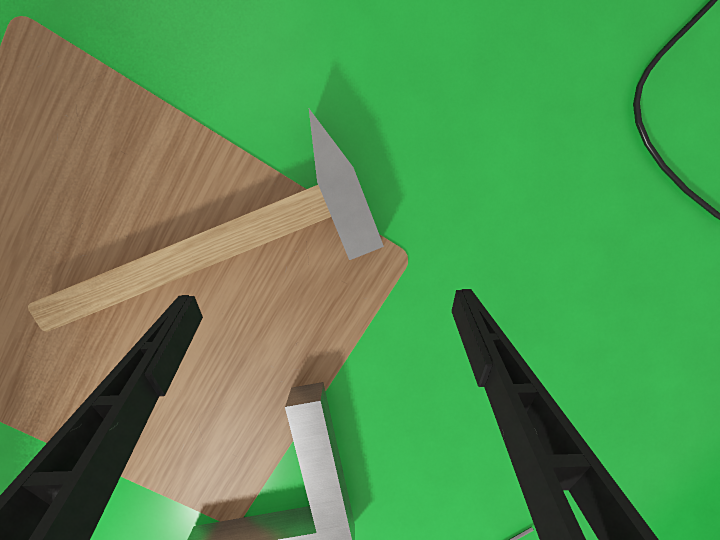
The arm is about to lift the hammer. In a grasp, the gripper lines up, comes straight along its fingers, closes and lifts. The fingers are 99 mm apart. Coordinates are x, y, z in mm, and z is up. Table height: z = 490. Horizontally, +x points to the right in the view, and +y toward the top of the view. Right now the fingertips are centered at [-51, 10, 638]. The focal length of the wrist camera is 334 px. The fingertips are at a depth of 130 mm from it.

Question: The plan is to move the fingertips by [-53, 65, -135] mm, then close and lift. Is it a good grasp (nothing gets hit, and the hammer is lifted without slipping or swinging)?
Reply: No
